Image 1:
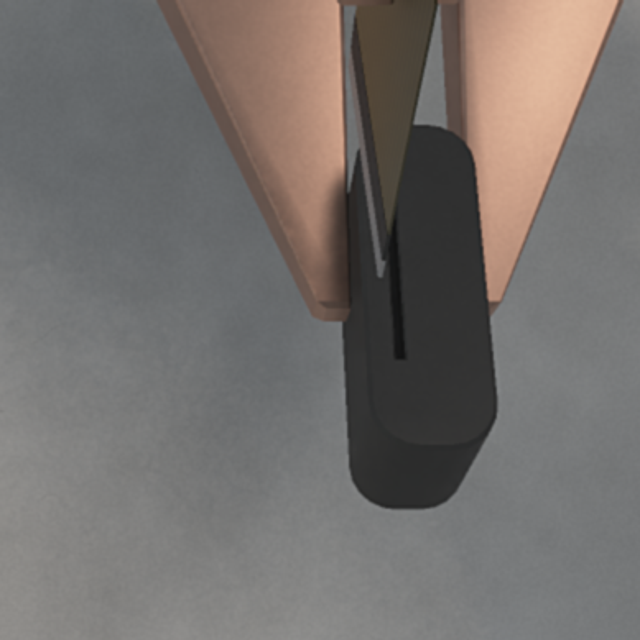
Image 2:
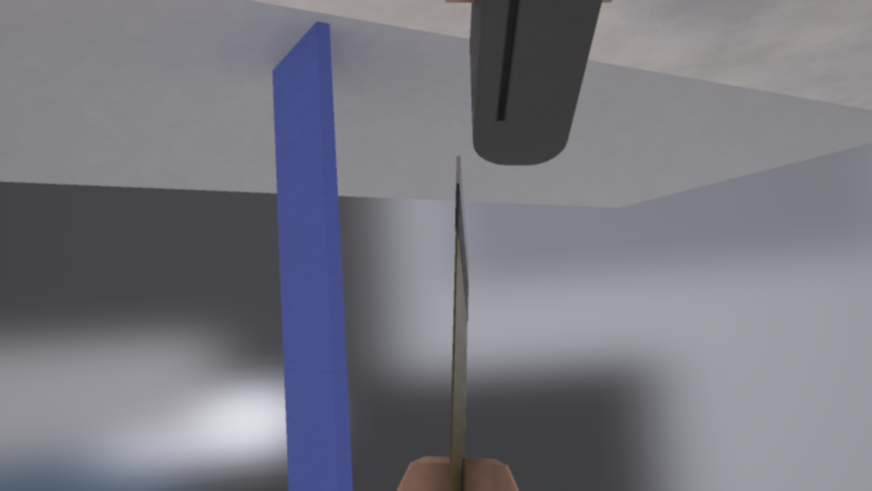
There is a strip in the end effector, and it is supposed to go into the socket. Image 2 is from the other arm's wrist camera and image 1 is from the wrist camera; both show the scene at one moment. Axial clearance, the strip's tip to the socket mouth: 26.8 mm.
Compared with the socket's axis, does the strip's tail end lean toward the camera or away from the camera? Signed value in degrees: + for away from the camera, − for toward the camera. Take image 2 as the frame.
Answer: 1

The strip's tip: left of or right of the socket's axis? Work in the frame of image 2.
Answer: Left

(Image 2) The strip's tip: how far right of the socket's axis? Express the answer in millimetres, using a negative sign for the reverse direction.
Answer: -7.5

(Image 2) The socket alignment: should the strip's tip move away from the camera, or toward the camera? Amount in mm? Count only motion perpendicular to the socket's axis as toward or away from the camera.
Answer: Toward, 1.9 mm

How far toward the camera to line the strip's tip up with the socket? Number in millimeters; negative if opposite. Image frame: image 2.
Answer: 1.9

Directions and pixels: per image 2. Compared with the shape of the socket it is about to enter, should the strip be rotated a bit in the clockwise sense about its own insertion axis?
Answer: Yes

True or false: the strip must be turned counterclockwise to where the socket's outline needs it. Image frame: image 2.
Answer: False

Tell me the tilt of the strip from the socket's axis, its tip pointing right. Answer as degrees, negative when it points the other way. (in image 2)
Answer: 2

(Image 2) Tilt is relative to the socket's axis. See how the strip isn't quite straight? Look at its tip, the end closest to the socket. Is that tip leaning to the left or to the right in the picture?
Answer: Right
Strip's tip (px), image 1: (364, 169)
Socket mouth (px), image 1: (394, 261)
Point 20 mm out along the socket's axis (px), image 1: (416, 182)
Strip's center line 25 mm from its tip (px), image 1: (385, 35)
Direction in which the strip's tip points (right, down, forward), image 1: [0.00, 0.33, 0.94]
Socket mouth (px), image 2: (507, 61)
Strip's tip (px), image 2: (463, 215)
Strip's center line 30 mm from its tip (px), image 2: (459, 430)
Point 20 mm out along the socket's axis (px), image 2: (515, 165)
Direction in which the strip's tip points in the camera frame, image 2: [0.04, -0.87, 0.48]
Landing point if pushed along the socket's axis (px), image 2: (460, 72)
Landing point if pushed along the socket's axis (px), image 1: (341, 278)

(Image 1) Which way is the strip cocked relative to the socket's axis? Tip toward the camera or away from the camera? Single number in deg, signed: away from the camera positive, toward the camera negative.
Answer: 2

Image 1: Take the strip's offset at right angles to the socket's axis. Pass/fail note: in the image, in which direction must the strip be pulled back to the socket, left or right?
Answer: Right
